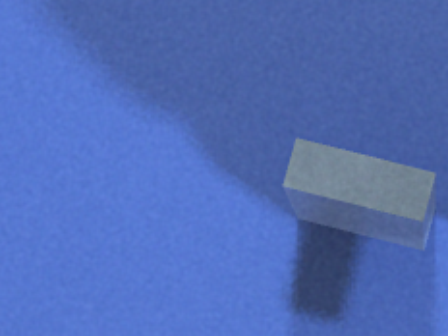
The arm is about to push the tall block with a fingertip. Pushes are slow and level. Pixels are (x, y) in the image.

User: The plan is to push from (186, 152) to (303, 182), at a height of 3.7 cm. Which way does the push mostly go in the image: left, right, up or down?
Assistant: right

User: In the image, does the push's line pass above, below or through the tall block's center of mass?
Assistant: Through it

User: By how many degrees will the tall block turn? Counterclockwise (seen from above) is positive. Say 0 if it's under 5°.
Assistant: 0
